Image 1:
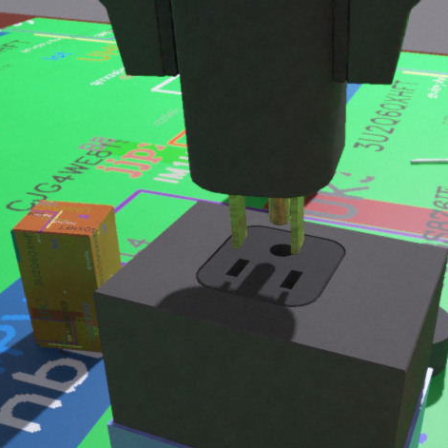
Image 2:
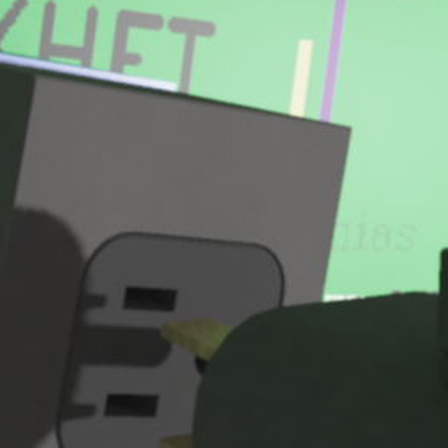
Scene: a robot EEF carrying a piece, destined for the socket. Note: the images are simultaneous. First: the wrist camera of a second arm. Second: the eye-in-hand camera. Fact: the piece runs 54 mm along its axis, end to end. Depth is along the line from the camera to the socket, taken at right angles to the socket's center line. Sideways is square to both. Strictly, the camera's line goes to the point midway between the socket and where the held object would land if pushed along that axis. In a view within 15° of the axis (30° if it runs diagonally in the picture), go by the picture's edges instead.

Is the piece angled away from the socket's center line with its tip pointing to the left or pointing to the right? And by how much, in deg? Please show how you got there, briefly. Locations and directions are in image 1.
Tip at [274, 233]
30 mm back along its center line: [269, 99]
If it were straight, that would be at [276, 99]
The difference has a component of 7.0 px to the left
At about 5.1 px/mm, that's 7.0 / 5.1 = 1.4 mm
Its back end leans asin(1.4 / 30) = 3° that way, so its tip points to the right
=> 3° right
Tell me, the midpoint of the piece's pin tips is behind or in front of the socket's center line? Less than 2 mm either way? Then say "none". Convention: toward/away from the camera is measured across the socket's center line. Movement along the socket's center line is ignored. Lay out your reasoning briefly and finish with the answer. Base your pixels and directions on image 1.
Image 1: tip at [274, 233], socket at [273, 262]
Image 2: tip at [218, 377], socket at [175, 353]
Let g be the gap along the axis, d the offset away from image 1's camera, and s the offset to the right in image 1
s ≈ 0.1 mm
In image 1 it looks 6.3 mm out along the axis: 0.86 g + 0.52 d = 6.3
In image 2 it looks -0.2 mm across the axis (down is positive): -0.69 d + 0.73 s = -0.2
Solving: g = 7.1 mm, d = 0.4 mm
=> none
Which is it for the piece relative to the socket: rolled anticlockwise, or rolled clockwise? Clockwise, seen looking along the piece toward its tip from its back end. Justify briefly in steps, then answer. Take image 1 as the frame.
Across its tip, its midline runs from [243, 231] to [305, 236]
Matched to the socket, that would run from [244, 229] to [304, 238]
So it's rolled about 9° anticlockwise
=> anticlockwise
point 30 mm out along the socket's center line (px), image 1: [274, 134]
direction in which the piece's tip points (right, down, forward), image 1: [0.03, 0.84, 0.54]
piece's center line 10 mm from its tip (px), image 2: [283, 411]
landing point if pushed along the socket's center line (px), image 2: [178, 353]
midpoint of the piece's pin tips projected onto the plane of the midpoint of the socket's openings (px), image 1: [273, 261]
